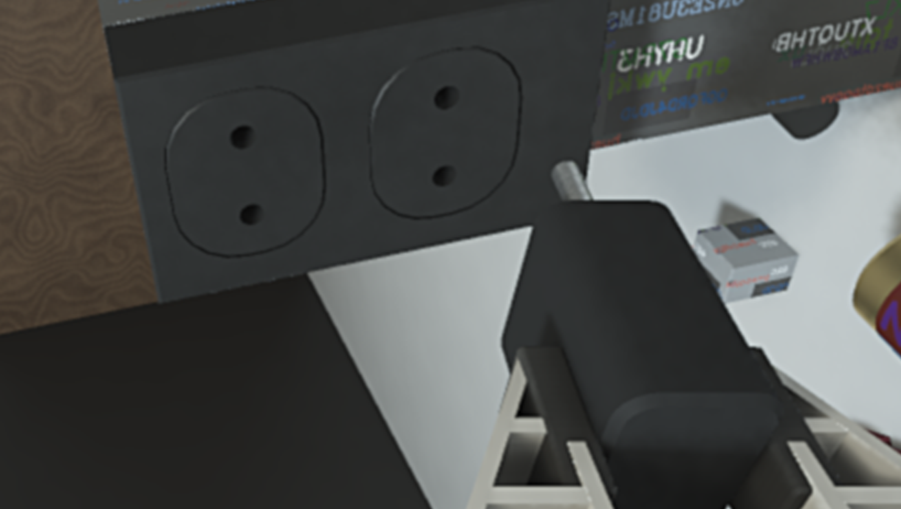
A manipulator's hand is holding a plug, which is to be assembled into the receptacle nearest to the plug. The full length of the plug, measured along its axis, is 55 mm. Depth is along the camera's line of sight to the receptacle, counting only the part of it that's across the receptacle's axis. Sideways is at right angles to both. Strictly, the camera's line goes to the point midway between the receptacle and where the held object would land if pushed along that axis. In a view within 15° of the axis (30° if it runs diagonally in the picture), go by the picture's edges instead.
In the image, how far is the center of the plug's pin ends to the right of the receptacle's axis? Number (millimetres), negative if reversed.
7
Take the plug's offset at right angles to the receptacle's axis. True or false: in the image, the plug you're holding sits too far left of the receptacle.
False
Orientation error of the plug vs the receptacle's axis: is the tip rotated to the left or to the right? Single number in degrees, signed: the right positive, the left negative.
11
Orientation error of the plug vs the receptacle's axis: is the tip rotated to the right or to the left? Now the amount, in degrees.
11° right
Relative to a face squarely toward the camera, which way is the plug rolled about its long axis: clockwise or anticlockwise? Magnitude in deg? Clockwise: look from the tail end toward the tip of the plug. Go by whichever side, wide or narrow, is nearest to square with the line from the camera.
29° clockwise
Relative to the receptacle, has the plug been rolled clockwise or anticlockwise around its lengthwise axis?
Clockwise
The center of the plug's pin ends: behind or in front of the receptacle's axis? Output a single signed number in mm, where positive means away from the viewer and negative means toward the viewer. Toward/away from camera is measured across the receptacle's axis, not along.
-1
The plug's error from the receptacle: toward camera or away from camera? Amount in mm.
Toward camera, 1 mm.
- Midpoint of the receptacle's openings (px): [445, 137]
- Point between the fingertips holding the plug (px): [625, 380]
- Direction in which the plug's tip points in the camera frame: [0.00, -0.64, 0.77]
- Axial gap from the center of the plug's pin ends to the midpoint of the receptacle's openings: 36 mm
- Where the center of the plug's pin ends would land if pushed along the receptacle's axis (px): [469, 114]
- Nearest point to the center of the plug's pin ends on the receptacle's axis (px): [521, 240]
